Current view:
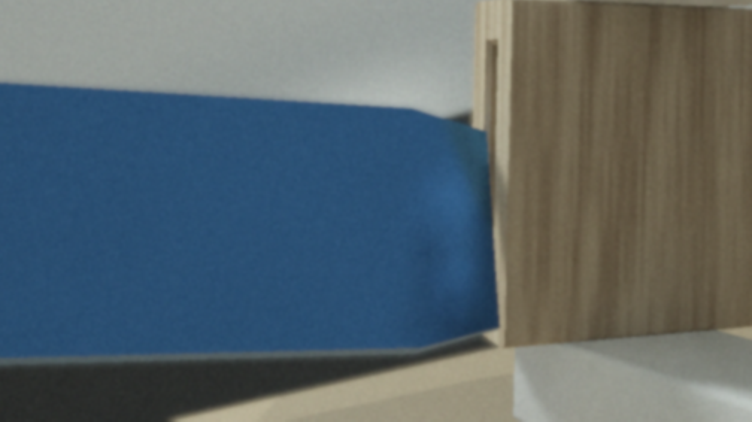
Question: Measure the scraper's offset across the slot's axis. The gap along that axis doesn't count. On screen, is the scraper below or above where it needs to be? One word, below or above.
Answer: below
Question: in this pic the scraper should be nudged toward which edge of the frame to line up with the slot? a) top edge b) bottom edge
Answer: a
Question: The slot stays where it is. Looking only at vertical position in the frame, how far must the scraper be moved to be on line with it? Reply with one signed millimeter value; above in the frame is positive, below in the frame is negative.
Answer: +6.1 mm
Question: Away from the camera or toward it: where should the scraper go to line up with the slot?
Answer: Away from it
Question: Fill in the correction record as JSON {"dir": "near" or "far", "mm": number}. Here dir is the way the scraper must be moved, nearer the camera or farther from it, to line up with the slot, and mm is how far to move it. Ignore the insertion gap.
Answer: {"dir": "far", "mm": 3.0}
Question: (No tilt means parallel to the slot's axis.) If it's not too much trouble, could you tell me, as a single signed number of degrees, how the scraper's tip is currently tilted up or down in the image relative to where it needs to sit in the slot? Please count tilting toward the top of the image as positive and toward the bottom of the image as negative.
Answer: -3°
